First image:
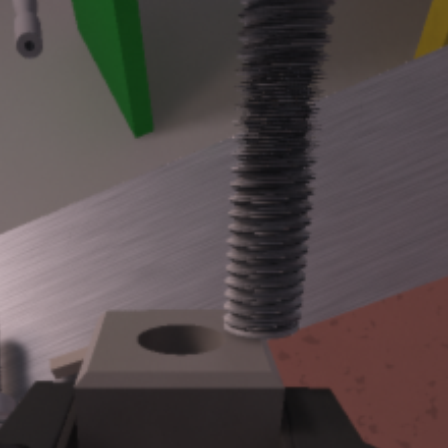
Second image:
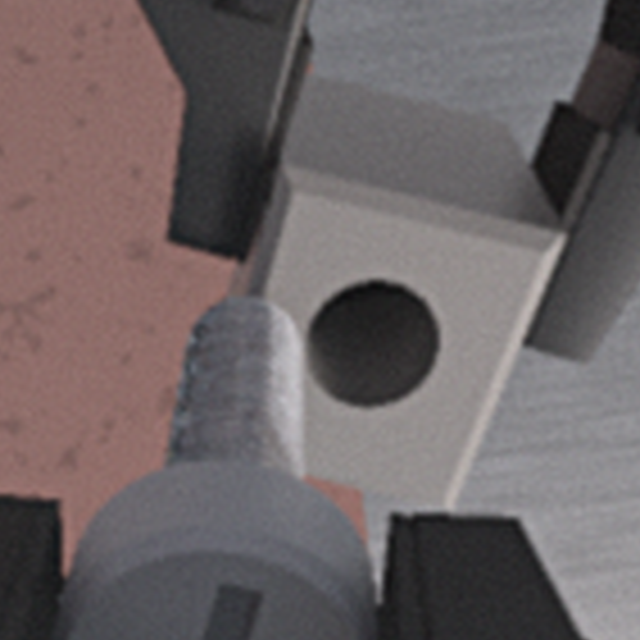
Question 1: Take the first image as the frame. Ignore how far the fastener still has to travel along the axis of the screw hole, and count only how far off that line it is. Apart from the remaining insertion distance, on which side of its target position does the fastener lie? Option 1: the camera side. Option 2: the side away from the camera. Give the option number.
2
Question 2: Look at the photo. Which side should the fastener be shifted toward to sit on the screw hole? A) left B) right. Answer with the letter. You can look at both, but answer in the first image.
A
